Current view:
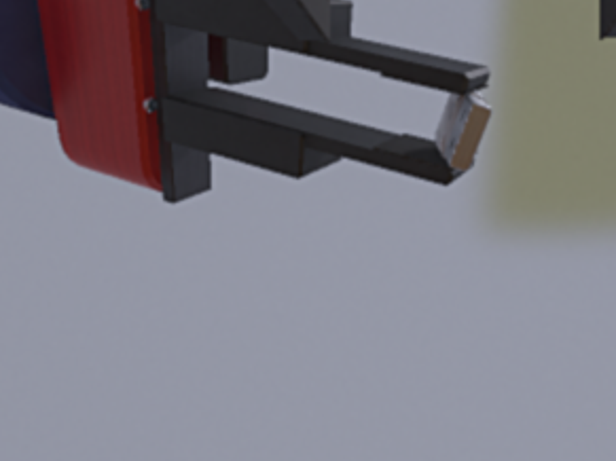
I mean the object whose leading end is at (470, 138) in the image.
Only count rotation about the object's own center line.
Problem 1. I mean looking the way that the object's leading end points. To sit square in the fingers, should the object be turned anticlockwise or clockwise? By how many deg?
clockwise, 13°

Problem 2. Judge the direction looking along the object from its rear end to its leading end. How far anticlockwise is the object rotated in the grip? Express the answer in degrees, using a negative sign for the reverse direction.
+13

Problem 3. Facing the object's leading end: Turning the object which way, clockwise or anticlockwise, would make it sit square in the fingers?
anticlockwise
